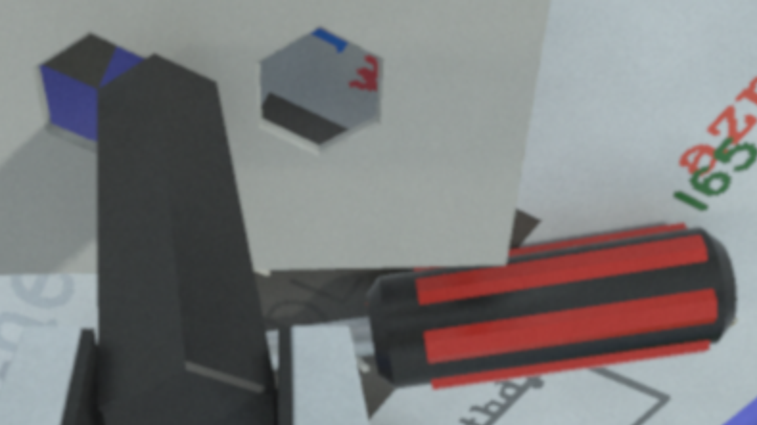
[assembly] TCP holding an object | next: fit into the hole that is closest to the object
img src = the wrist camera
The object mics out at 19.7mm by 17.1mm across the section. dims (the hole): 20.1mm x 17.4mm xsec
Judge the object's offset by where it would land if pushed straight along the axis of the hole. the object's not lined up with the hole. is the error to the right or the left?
to the right
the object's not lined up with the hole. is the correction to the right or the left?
to the left
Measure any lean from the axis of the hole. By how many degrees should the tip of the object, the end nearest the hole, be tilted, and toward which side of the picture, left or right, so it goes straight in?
7° to the right
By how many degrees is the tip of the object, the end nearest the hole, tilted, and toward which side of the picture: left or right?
7° to the left
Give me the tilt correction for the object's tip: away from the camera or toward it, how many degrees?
Toward the camera, 4°
